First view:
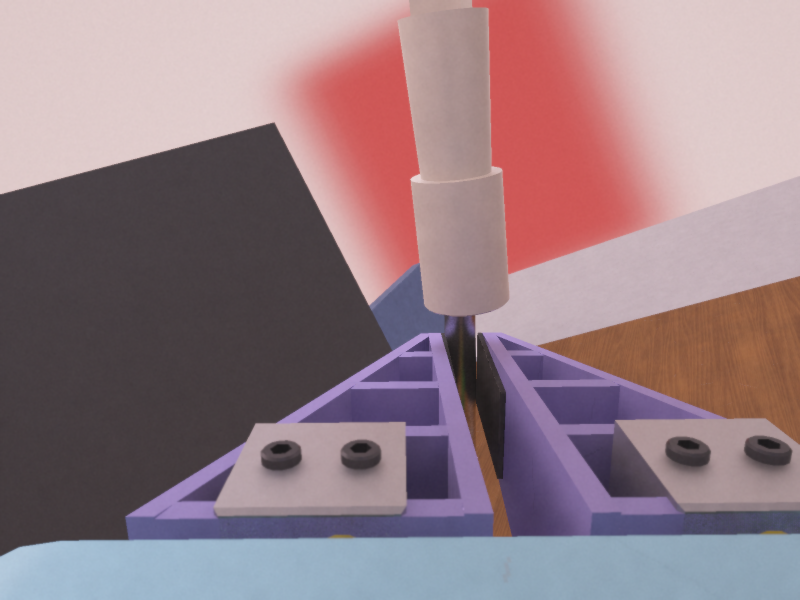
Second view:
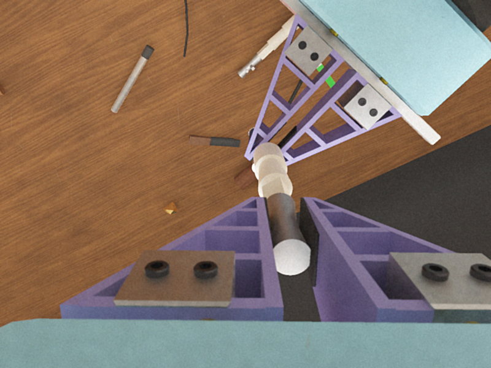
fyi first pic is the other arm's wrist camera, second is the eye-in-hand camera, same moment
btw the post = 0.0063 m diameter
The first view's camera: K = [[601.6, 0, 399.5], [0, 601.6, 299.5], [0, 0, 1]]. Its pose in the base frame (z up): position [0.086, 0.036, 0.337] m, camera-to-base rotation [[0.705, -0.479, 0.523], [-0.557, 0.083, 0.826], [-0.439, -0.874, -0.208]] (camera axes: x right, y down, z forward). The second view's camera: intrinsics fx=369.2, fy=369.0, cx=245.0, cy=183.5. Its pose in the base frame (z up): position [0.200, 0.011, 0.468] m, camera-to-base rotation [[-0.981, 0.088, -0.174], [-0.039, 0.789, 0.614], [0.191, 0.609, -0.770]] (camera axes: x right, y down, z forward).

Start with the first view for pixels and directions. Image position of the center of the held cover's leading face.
(466, 300)

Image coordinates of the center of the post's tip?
(459, 294)

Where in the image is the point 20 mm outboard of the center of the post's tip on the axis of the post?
(457, 195)

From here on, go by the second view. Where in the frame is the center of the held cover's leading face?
(267, 156)

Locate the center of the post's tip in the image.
(258, 167)

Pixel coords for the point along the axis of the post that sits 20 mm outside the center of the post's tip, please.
(259, 177)

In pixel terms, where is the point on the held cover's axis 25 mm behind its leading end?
(271, 171)

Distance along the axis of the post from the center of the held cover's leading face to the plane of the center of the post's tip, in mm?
2.2 mm

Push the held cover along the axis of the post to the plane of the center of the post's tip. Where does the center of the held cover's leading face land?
(267, 155)

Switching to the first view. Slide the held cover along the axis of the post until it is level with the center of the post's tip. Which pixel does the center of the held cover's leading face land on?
(466, 311)

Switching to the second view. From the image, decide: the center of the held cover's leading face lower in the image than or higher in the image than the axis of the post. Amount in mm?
6.8 mm higher

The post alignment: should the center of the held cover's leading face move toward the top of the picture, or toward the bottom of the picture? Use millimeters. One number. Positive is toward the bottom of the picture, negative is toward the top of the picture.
6.8

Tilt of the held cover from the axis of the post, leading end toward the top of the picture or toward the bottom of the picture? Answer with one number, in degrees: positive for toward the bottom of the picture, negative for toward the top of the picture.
-4

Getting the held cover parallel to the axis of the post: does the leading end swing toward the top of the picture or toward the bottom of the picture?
Down

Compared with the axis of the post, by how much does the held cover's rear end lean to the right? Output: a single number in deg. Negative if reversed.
1

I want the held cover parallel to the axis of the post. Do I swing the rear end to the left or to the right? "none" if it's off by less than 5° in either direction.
none

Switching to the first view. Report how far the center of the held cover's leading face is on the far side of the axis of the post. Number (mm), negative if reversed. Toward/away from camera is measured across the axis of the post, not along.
-8.4

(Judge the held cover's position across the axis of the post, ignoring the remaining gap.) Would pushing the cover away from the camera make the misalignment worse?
No

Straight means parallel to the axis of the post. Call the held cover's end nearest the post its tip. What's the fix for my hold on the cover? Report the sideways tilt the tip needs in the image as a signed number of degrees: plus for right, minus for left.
-4°

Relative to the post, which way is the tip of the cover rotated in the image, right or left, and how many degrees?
Right, 4 degrees
